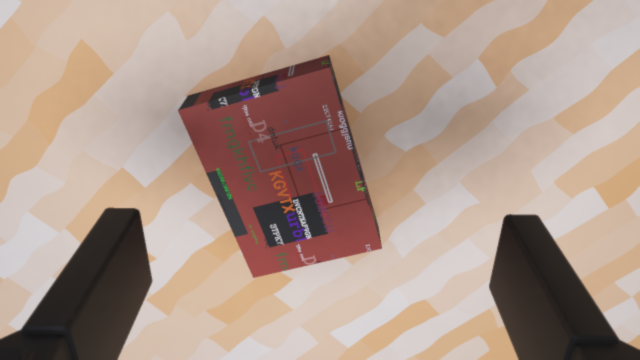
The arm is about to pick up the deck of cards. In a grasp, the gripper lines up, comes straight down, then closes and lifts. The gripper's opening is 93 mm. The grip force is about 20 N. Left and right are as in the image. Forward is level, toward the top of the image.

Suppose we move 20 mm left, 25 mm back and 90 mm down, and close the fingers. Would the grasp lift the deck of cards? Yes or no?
Yes

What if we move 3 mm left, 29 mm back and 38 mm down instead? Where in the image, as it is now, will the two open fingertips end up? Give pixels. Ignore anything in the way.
[183, 250] and [442, 254]

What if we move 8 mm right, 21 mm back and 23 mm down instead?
[204, 257] and [490, 261]

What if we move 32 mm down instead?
[177, 187] and [467, 192]

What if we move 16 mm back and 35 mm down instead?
[185, 223] and [459, 228]

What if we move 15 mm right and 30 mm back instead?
[212, 328] and [528, 334]

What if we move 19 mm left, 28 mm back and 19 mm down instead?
[121, 283] and [407, 288]
